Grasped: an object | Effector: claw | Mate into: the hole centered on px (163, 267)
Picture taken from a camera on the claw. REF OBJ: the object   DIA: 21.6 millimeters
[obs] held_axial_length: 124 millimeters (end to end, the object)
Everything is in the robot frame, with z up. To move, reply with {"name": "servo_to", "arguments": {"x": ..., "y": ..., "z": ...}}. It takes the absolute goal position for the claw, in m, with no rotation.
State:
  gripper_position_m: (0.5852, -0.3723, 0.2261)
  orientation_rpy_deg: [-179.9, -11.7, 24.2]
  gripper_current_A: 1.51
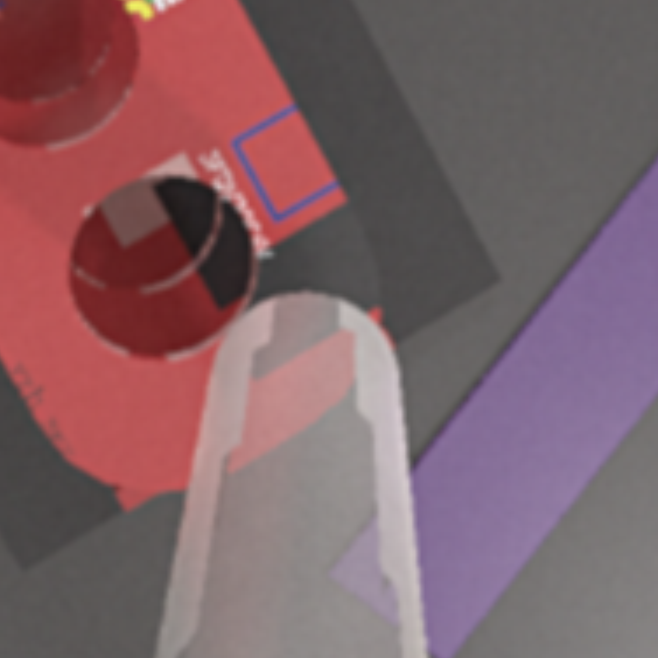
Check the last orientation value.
[-179.9, -11.7, 24.2]
